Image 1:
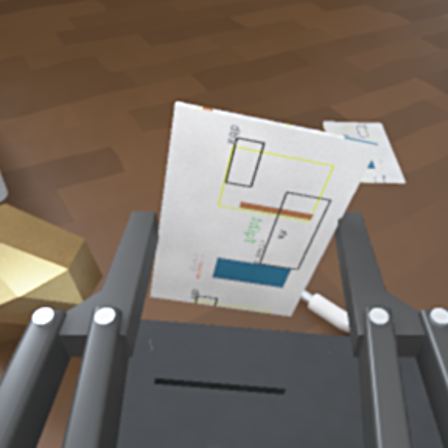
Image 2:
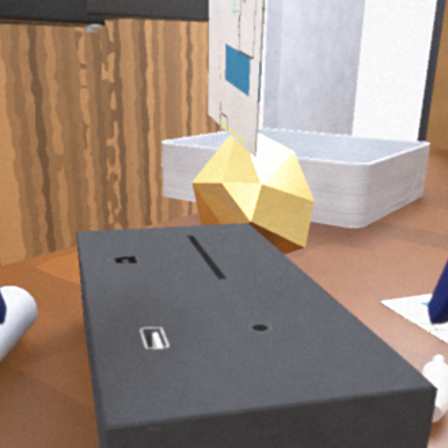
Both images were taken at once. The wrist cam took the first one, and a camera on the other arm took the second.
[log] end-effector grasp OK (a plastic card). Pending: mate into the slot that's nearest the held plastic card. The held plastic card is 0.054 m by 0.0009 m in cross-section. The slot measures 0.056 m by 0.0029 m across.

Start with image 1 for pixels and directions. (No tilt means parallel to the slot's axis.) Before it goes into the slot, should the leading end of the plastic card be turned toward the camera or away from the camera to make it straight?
toward
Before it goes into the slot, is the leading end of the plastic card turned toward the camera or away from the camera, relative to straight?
away
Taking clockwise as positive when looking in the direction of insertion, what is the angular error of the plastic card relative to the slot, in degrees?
-3°
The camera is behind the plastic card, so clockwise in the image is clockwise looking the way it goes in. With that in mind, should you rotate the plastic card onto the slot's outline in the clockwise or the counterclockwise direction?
Rotate it in the clockwise direction.
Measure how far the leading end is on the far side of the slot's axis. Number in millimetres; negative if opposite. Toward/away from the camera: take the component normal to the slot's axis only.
10
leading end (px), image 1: [222, 306]
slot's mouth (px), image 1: [219, 386]
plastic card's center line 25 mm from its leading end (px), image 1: [234, 266]
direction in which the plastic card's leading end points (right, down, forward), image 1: [-0.23, 0.68, 0.70]
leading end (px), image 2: [230, 134]
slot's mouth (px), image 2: [204, 255]
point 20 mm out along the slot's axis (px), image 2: [204, 203]
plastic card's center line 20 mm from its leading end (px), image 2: [232, 75]
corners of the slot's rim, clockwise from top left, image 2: [186, 235], [193, 235], [227, 278], [218, 279]
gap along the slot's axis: 44 mm
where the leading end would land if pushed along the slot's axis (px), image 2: [228, 253]
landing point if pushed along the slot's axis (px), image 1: [220, 366]
